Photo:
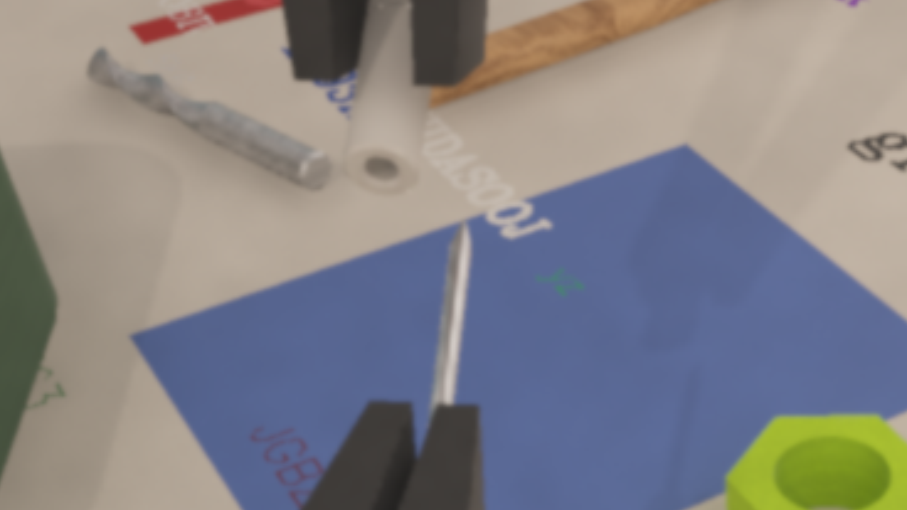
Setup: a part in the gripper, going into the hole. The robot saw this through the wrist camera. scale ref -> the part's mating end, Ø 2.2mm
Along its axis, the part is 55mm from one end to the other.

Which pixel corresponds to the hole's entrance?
(380, 172)
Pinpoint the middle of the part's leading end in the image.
(464, 220)
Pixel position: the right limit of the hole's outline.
(398, 175)
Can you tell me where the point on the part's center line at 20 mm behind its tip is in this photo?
(445, 372)
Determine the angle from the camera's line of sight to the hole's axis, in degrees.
50°
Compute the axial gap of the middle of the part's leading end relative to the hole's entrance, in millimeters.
0 mm
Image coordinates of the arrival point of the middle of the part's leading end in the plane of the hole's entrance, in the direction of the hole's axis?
(464, 219)
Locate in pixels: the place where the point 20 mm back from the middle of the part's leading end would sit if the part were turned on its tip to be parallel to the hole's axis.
(445, 372)
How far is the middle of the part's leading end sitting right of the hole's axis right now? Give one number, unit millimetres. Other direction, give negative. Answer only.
9
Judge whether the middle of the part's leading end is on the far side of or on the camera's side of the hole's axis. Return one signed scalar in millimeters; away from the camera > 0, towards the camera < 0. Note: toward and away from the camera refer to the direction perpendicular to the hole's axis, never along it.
5
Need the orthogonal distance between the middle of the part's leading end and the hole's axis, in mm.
11 mm
